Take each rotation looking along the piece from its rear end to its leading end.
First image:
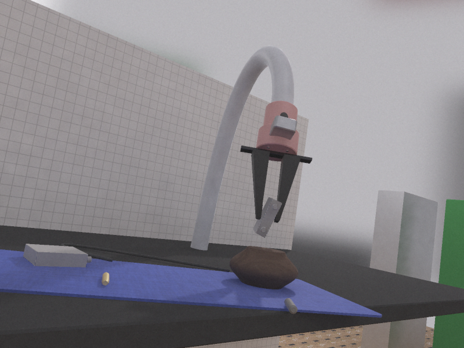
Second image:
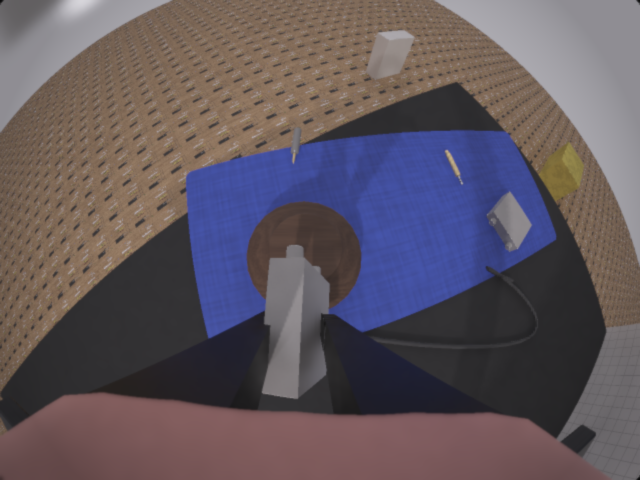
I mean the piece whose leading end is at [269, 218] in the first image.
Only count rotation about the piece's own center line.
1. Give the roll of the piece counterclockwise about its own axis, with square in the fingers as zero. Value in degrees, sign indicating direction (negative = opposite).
17
